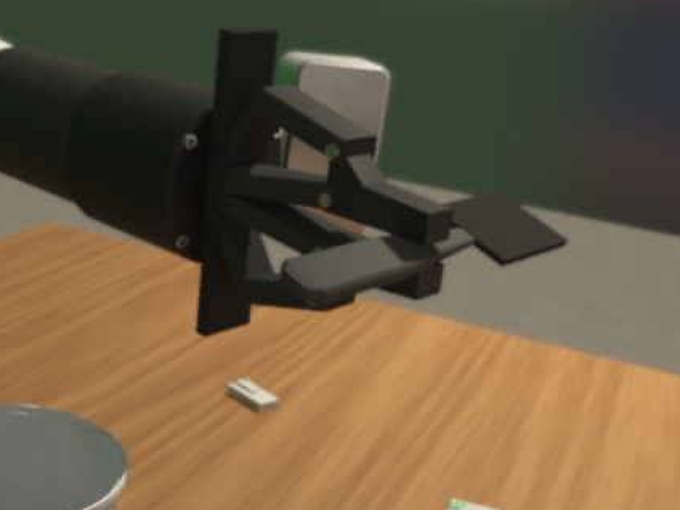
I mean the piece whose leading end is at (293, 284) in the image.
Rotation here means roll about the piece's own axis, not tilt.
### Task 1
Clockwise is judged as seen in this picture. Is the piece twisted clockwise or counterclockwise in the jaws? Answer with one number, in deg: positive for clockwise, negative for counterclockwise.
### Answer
19

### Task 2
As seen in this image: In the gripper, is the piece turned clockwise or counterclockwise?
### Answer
clockwise

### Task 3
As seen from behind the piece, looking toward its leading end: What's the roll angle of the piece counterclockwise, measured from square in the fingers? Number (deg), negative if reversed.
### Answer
19

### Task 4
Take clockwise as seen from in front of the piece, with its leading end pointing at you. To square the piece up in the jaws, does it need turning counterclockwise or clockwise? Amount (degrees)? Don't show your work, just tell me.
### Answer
counterclockwise, 19°
